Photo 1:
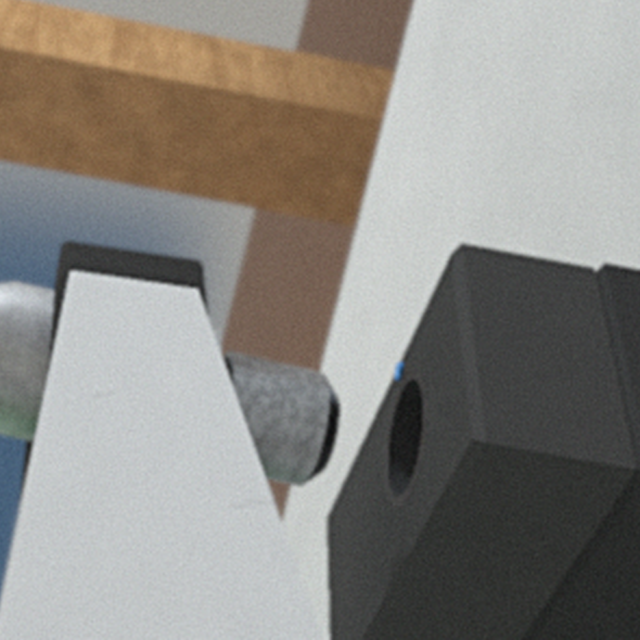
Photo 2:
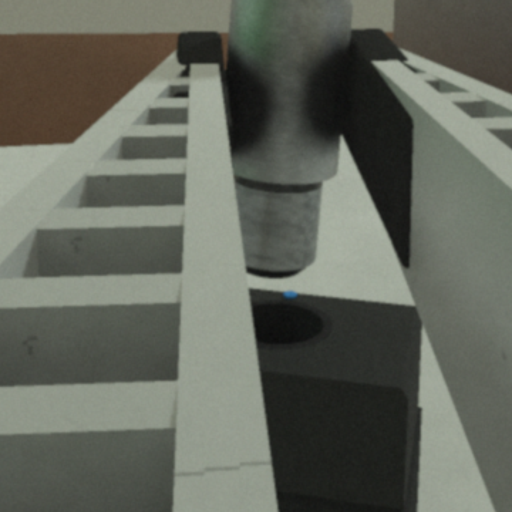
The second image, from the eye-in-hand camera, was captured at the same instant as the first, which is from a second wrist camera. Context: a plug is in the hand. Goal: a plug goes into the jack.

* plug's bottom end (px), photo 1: (327, 433)
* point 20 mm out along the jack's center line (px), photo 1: (222, 404)
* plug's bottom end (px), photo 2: (269, 266)
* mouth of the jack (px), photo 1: (405, 437)
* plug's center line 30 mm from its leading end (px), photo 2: (288, 46)

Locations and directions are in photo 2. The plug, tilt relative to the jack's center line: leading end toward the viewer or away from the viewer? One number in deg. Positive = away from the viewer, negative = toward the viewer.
-1
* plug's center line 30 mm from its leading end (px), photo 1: (54, 368)
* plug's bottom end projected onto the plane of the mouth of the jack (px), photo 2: (268, 323)
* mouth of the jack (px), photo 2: (277, 323)

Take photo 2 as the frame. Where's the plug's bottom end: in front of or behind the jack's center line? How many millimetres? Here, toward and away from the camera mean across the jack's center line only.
in front, 0.1 mm
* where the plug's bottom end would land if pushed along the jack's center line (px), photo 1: (402, 446)

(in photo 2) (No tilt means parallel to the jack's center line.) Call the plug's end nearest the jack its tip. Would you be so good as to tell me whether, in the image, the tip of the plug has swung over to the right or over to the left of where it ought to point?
It has swung 4° over to the left.
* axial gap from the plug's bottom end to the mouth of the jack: 8.3 mm
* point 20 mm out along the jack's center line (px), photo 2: (280, 181)

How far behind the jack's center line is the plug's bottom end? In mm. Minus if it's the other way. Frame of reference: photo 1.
0.7

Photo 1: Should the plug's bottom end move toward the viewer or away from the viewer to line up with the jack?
toward

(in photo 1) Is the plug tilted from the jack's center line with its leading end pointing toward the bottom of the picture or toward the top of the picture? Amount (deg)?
down, 3 degrees

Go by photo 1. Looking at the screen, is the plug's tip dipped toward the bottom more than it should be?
Yes
